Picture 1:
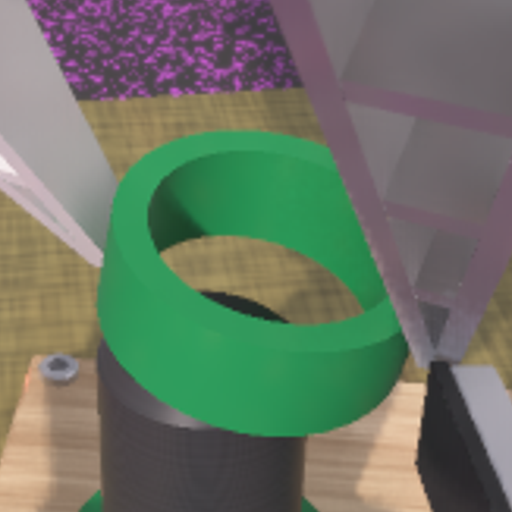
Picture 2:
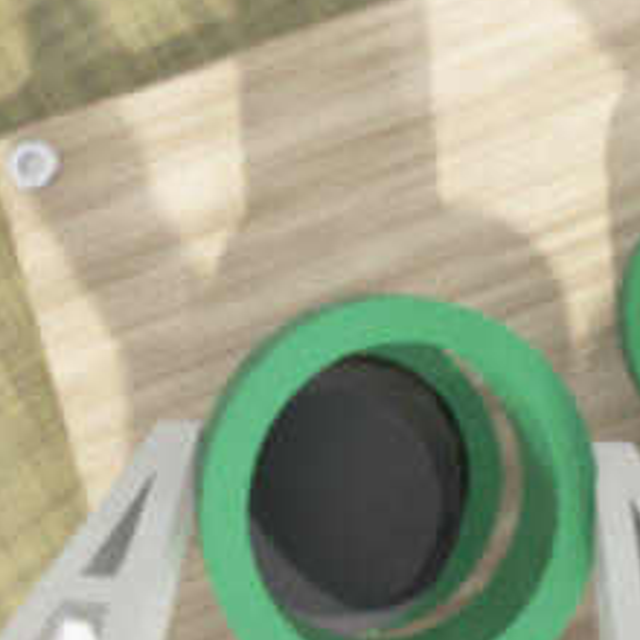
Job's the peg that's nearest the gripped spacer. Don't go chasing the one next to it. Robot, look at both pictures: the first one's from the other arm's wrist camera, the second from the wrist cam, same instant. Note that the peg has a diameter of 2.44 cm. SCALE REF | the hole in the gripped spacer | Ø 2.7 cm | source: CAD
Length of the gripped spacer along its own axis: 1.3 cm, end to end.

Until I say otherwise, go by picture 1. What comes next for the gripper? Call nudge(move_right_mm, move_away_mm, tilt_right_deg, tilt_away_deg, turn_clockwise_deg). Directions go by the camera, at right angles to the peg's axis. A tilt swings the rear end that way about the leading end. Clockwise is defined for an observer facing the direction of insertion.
nudge(-5.0, -0.1, -10, 8, 0)
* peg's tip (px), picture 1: (204, 343)
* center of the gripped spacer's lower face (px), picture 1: (250, 317)
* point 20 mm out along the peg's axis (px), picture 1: (207, 190)
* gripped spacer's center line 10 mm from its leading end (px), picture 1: (269, 251)
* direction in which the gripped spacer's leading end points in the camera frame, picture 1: [-0.11, 0.72, 0.68]
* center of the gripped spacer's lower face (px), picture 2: (380, 483)
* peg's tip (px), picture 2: (332, 502)
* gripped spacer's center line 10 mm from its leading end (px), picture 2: (399, 500)
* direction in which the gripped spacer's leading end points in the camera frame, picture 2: [-0.18, 0.19, 0.97]
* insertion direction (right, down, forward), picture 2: [0.03, 0.25, 0.97]
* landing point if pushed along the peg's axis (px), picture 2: (381, 480)
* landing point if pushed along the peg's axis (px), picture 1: (249, 344)
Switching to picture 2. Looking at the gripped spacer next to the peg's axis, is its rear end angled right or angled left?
right
